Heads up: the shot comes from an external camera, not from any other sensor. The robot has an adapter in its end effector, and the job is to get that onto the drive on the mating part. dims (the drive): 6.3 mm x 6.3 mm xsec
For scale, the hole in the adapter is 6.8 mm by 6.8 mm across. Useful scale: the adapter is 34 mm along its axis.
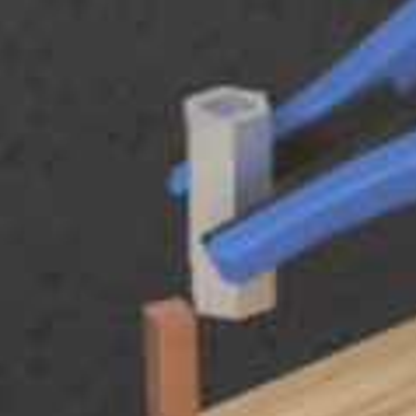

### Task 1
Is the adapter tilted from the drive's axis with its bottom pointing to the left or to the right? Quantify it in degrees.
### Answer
0 degrees
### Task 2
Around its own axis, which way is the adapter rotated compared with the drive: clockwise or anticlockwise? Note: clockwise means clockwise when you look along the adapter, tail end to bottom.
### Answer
Anticlockwise
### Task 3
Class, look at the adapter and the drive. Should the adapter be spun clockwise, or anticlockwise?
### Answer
clockwise
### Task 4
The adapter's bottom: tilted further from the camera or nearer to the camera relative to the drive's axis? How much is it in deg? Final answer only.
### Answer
0 degrees
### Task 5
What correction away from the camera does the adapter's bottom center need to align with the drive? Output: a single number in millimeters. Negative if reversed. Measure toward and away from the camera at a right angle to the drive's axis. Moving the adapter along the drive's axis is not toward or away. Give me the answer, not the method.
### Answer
-2.2
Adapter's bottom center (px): [233, 300]
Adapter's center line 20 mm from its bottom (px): [229, 185]
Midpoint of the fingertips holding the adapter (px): [195, 232]
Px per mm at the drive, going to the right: 6.4
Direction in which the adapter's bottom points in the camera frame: [0.01, 0.93, 0.37]
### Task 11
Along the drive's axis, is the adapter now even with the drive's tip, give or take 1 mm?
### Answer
Yes
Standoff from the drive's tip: 0.1 mm
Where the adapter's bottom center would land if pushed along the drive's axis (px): [233, 300]
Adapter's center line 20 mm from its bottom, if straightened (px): [229, 185]
